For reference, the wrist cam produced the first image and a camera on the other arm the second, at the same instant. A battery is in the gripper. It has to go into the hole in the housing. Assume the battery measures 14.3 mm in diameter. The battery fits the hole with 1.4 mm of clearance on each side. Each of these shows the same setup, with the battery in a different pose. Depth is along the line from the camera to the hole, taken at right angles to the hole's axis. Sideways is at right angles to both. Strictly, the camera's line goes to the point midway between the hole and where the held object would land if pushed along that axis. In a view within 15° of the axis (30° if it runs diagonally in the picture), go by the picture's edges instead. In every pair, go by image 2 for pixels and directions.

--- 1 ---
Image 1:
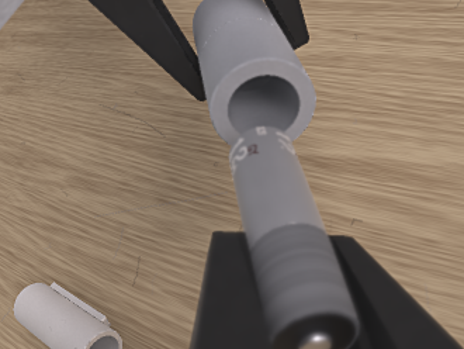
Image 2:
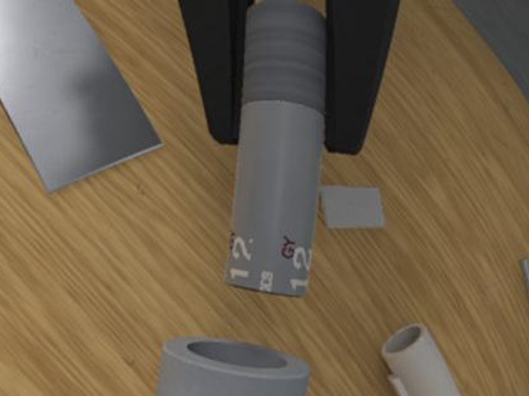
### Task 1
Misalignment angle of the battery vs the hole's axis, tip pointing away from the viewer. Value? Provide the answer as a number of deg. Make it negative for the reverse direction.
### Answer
0
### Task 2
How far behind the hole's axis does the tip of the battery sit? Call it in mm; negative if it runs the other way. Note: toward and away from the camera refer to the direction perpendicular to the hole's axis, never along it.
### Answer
5
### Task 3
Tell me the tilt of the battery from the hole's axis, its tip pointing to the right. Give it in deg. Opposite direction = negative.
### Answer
0
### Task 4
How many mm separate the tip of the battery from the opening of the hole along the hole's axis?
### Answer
11 mm

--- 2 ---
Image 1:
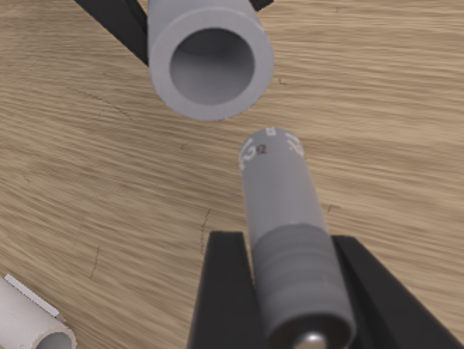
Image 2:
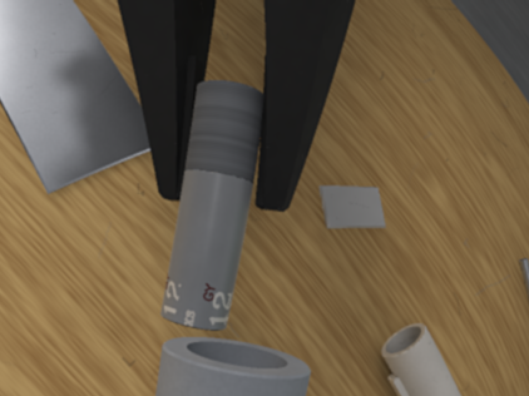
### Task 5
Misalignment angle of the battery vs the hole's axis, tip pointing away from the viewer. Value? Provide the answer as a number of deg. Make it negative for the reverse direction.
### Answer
2
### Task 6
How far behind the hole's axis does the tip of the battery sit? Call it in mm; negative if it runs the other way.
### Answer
23
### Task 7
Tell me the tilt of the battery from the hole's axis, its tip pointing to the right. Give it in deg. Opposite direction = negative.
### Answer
-4
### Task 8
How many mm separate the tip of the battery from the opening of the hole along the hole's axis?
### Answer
1 mm

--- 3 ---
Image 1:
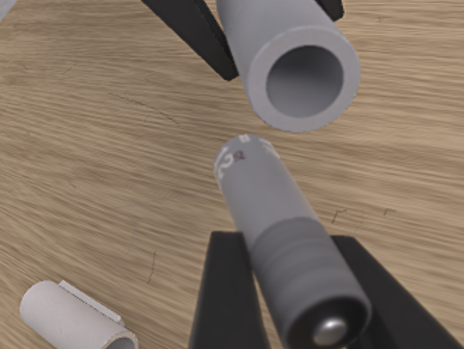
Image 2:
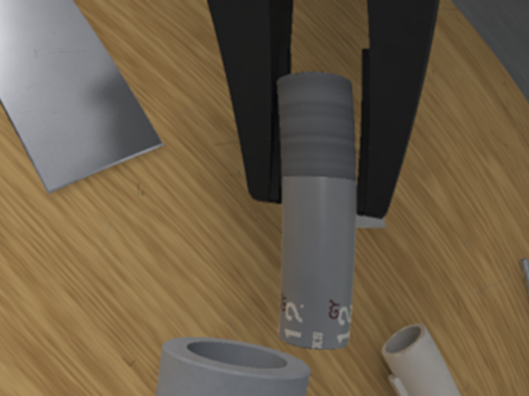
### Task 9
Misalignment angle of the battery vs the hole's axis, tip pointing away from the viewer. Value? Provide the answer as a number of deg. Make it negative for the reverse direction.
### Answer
5
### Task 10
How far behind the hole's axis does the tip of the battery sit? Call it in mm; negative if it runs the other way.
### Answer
18
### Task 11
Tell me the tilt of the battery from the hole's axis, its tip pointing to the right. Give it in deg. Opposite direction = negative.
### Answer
6
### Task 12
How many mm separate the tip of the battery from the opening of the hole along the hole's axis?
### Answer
2 mm

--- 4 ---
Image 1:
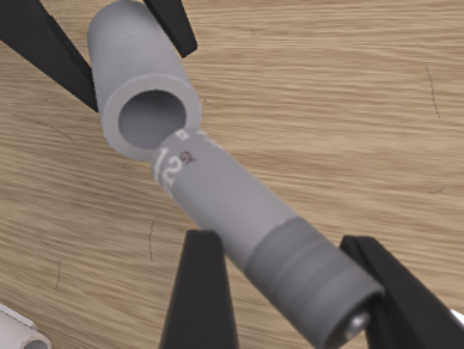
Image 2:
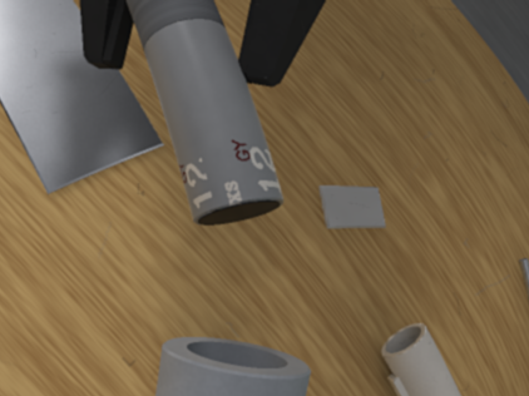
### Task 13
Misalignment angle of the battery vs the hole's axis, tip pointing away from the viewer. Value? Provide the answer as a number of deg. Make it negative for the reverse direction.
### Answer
-6
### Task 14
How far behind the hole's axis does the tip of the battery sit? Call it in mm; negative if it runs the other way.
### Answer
-4
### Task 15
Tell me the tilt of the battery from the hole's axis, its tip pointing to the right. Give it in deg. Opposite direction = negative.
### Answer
20
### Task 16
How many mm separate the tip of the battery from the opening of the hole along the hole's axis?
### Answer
22 mm

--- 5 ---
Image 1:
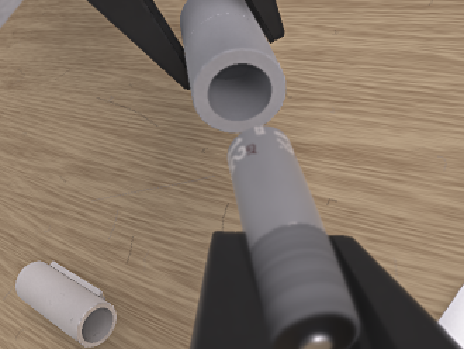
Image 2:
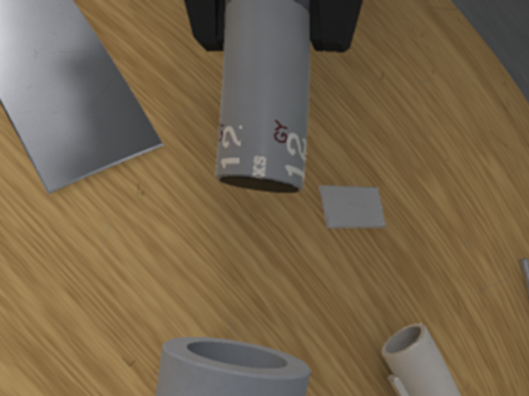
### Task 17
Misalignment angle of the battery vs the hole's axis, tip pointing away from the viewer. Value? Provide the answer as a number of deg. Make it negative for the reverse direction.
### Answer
0
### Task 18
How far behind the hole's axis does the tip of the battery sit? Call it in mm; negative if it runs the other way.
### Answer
0
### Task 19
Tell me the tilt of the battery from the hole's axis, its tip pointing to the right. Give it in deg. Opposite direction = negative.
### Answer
0
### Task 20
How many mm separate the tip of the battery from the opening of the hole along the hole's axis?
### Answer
28 mm

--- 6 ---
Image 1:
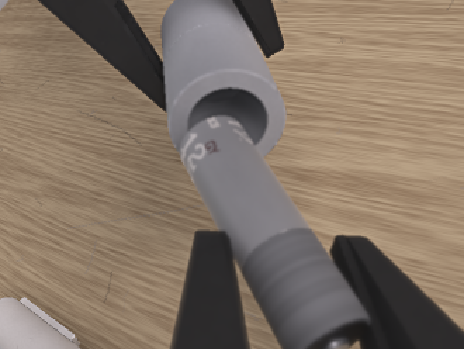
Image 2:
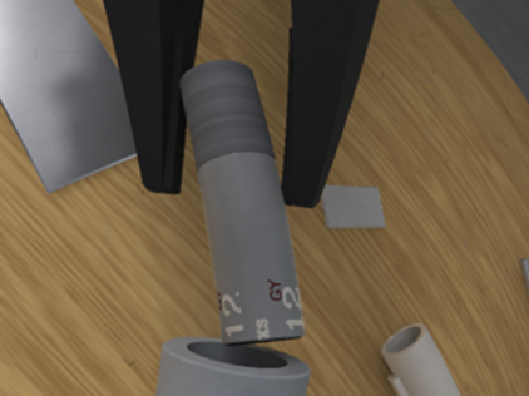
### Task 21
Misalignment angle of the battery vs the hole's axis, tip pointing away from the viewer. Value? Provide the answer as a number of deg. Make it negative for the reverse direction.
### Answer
-11
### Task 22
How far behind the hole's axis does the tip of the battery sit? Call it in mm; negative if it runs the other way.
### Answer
3
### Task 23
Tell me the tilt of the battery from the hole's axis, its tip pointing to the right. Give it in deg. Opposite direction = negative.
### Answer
16
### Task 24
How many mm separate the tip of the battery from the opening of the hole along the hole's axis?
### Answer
2 mm
